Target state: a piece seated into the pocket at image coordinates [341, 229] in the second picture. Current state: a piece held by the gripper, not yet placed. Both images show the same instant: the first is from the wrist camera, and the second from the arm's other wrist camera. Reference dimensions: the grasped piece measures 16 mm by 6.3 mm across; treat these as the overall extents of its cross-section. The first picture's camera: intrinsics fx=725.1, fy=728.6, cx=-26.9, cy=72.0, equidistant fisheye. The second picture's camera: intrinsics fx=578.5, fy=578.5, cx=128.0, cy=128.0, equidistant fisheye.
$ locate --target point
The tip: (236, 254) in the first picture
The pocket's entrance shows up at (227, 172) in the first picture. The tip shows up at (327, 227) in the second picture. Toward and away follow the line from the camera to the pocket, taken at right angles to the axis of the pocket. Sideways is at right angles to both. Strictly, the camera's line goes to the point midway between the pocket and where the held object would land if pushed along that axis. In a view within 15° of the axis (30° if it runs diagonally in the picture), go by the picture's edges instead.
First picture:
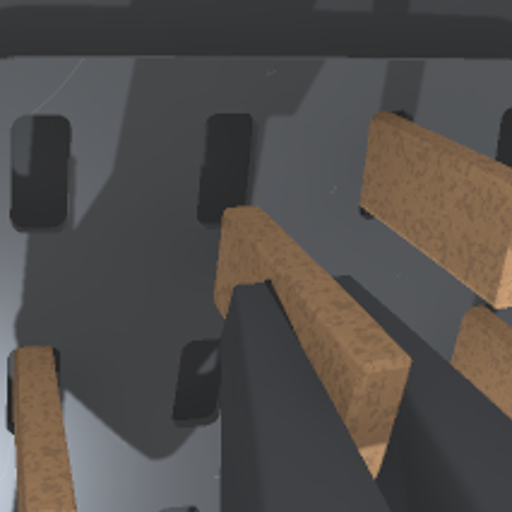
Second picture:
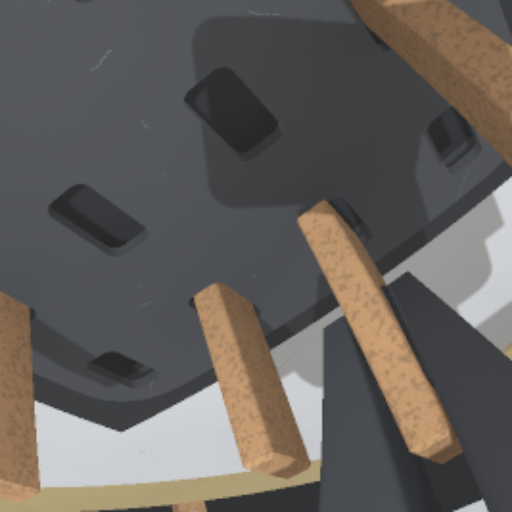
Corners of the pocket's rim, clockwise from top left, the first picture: (204, 113), (259, 112), (248, 227), (195, 229)
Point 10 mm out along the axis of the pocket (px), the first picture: (249, 193)
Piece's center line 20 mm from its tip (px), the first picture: (284, 315)
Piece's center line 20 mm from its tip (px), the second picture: (374, 312)
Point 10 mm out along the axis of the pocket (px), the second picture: (361, 265)
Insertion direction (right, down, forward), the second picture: [-0.15, -0.56, 0.82]
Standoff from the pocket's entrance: 6.3 mm
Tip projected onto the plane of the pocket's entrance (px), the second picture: (314, 204)
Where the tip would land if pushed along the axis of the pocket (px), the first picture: (223, 238)

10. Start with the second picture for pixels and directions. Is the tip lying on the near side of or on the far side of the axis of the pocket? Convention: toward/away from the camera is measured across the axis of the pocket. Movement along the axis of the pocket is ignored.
Near side

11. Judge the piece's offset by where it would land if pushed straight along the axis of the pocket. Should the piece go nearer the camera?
No
